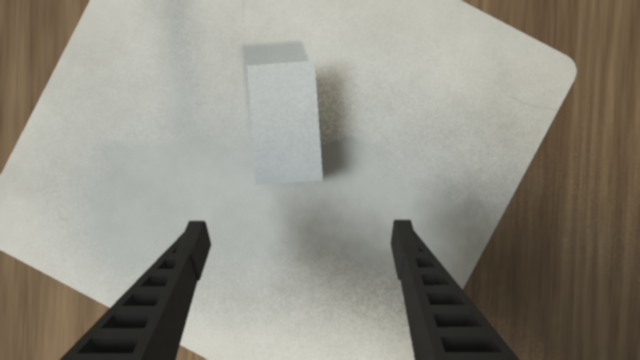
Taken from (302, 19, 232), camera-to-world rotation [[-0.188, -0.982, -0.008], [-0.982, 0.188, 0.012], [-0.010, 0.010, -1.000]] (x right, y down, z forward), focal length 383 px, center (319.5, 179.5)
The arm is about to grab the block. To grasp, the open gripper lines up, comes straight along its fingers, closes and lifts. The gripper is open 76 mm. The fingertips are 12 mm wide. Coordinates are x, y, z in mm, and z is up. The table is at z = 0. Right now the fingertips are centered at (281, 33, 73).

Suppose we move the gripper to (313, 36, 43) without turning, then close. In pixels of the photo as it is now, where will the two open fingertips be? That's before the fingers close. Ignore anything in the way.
(209, 161) and (363, 160)

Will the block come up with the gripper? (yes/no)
no
